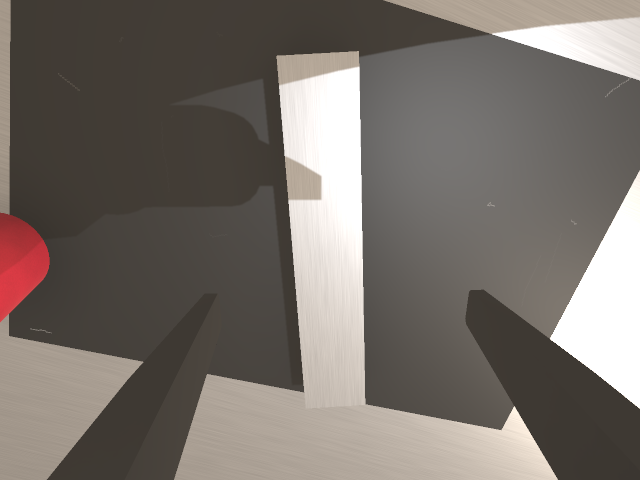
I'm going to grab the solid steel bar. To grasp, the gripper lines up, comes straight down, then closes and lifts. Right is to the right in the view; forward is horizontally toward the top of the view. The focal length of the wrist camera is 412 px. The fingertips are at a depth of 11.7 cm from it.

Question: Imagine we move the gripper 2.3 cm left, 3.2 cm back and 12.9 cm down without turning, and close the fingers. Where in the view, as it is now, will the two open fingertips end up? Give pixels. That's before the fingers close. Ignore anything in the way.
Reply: [228, 246] and [345, 245]

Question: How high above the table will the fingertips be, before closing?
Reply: 0.7 cm

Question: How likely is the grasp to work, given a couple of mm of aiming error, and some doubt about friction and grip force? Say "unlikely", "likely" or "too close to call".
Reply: unlikely
